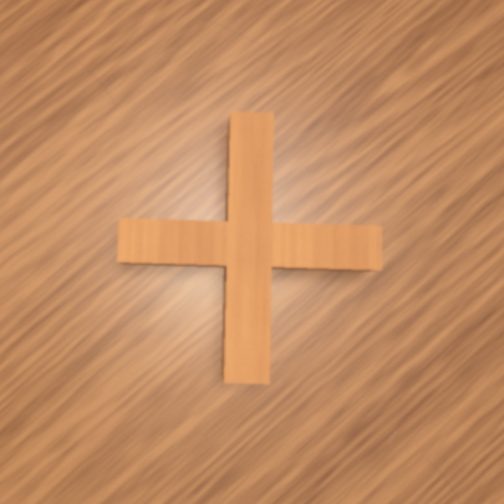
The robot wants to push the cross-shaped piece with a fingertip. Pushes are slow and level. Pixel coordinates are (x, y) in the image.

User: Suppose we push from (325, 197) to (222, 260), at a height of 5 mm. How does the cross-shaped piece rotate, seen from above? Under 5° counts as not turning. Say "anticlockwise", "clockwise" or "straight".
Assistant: straight
